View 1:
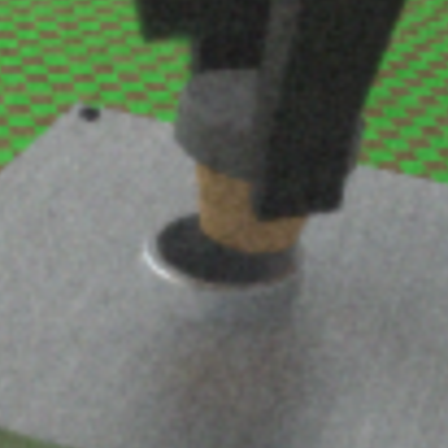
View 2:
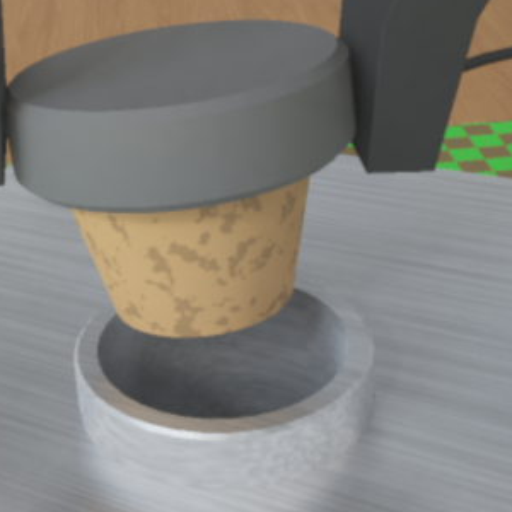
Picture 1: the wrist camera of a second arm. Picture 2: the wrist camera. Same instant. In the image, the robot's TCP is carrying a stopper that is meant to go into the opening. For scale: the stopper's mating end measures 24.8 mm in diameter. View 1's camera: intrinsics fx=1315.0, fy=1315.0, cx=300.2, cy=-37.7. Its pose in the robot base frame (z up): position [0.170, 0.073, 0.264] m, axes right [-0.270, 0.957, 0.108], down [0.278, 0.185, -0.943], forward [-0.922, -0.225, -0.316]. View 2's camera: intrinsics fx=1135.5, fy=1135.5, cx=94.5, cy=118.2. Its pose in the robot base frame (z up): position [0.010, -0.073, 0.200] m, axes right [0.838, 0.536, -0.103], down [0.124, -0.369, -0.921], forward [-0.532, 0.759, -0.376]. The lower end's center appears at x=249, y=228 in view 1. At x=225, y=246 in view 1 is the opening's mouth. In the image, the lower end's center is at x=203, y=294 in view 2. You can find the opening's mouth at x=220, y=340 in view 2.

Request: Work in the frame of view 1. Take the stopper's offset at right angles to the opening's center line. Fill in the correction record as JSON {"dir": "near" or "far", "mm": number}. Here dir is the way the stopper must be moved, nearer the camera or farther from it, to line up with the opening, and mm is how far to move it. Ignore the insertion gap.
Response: {"dir": "near", "mm": 2.5}
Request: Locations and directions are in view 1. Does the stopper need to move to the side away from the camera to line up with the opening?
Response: No
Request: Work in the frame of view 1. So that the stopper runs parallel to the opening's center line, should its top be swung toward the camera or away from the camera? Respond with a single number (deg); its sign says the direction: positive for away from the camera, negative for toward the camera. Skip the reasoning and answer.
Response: -5
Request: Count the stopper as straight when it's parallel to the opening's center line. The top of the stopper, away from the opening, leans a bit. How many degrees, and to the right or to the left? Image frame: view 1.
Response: 5° to the right
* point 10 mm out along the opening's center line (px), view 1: x=230, y=199
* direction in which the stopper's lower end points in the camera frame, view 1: [-0.19, 0.95, 0.24]
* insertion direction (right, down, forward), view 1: [-0.11, 0.94, 0.32]
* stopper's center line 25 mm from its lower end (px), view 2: x=171, y=66
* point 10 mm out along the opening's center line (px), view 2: x=214, y=255
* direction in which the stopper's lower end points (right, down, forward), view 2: [0.15, 0.95, 0.28]
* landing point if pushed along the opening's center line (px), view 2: x=205, y=317
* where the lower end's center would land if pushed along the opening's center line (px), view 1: x=247, y=241
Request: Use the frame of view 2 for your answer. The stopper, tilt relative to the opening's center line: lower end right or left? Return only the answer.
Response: right
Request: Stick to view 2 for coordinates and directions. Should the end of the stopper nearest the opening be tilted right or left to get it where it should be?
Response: left
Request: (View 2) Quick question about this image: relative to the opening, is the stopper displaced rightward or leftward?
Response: It's displaced leftward.
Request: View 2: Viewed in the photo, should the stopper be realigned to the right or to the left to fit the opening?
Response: Right
